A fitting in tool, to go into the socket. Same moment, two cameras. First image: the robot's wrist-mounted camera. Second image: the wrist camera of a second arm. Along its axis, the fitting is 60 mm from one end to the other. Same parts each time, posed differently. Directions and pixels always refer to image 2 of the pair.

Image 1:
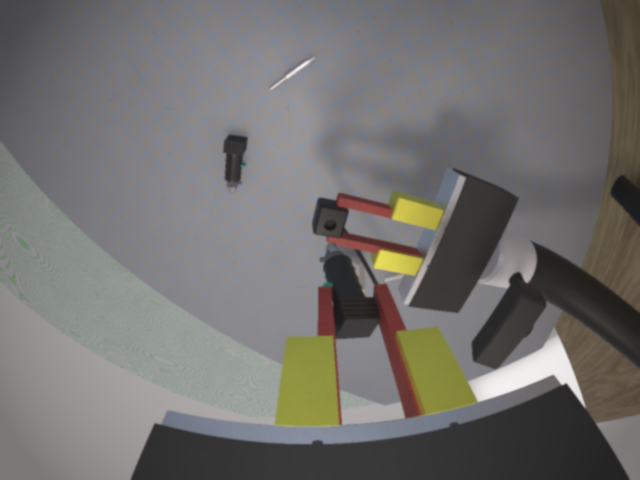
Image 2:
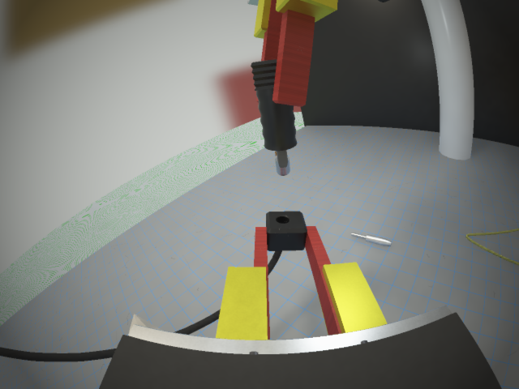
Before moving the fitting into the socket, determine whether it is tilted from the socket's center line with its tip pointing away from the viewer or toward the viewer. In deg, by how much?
away, 8 degrees
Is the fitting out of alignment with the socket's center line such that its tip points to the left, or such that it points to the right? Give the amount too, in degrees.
right, 7 degrees
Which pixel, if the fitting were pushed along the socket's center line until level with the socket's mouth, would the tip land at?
(281, 216)

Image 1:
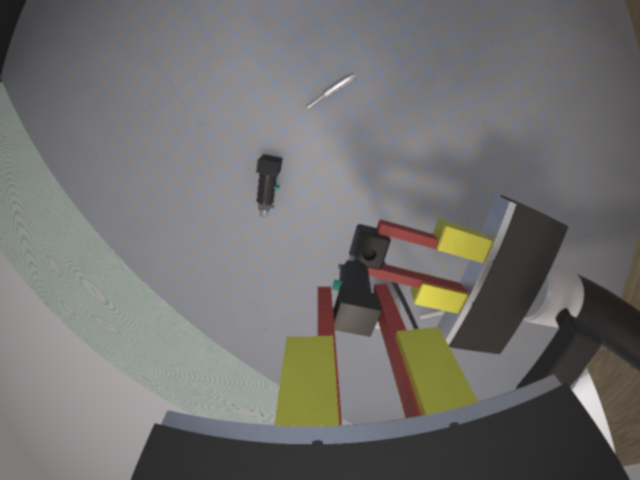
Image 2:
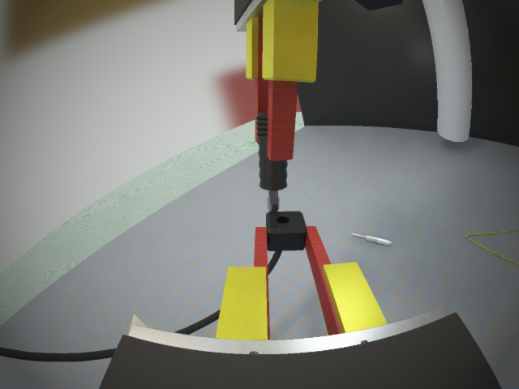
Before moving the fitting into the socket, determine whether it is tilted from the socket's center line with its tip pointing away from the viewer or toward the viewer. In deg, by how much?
toward, 3 degrees
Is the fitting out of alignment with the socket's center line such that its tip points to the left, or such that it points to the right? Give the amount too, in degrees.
right, 2 degrees
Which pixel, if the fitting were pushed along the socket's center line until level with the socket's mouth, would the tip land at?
(273, 210)

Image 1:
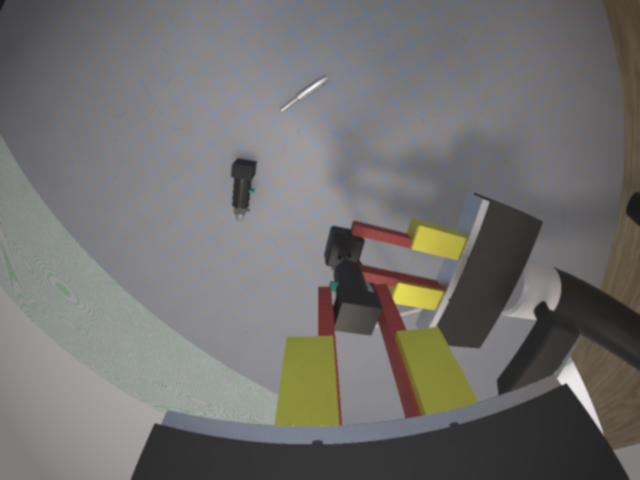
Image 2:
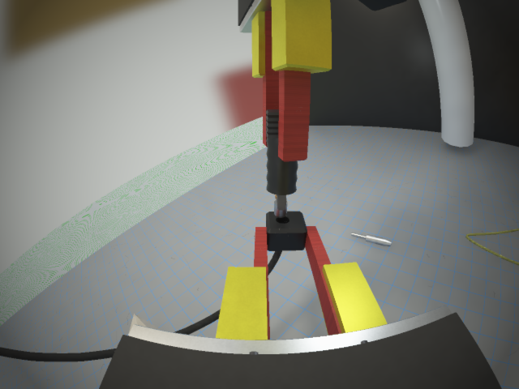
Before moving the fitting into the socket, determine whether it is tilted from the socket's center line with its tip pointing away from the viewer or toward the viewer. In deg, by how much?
toward, 2 degrees
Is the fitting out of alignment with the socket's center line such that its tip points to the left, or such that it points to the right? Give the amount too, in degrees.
0 degrees
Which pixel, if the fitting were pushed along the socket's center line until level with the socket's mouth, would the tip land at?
(280, 219)

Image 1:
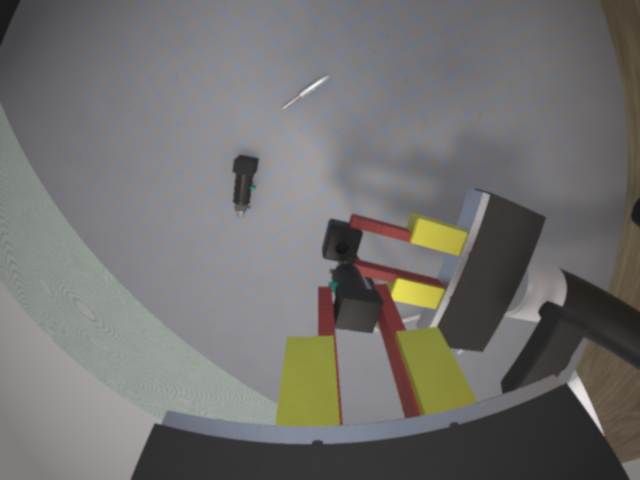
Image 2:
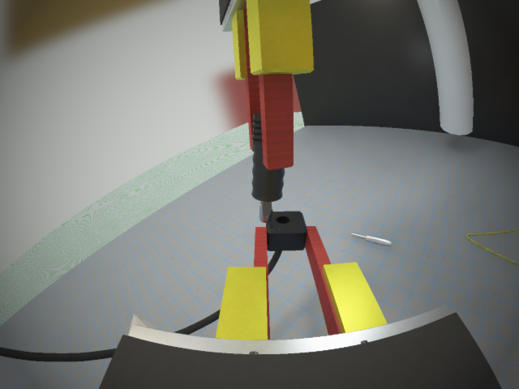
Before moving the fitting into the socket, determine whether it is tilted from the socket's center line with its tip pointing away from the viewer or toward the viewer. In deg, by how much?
0 degrees
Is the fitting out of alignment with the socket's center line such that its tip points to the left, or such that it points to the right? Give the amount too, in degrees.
left, 3 degrees
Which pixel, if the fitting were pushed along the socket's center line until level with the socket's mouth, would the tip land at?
(265, 222)

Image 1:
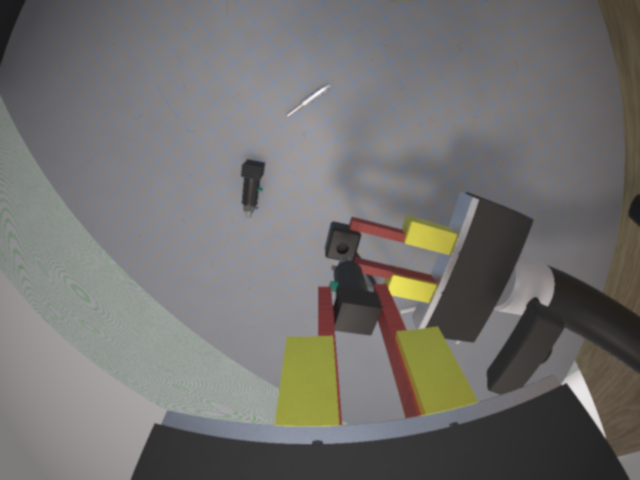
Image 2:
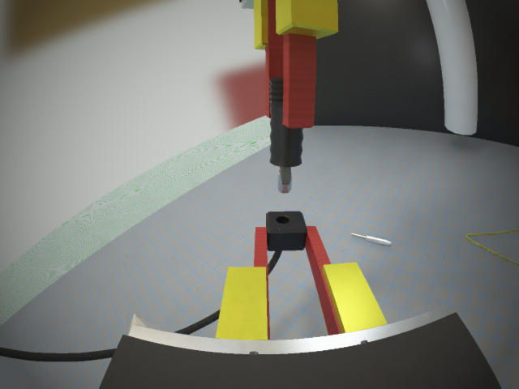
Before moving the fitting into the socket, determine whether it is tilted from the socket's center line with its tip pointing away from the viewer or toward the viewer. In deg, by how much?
0 degrees
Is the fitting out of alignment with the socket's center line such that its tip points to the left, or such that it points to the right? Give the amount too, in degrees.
0 degrees
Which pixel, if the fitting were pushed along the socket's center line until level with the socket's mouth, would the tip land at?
(282, 219)

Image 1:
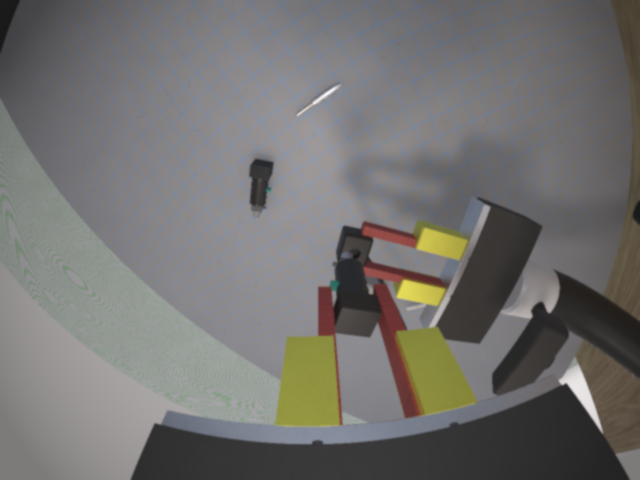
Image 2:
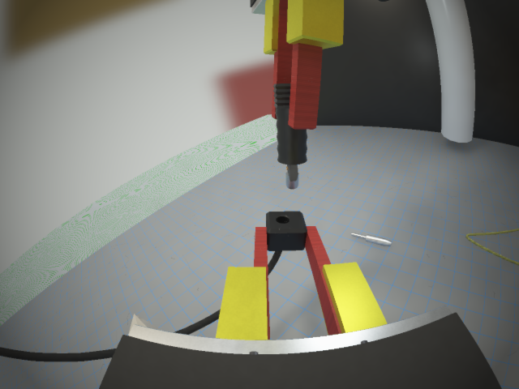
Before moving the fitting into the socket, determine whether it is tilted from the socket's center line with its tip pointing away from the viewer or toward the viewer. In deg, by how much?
away, 1 degree
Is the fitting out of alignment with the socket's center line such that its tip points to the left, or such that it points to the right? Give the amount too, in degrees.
right, 3 degrees
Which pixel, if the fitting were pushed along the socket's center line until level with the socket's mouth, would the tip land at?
(290, 211)
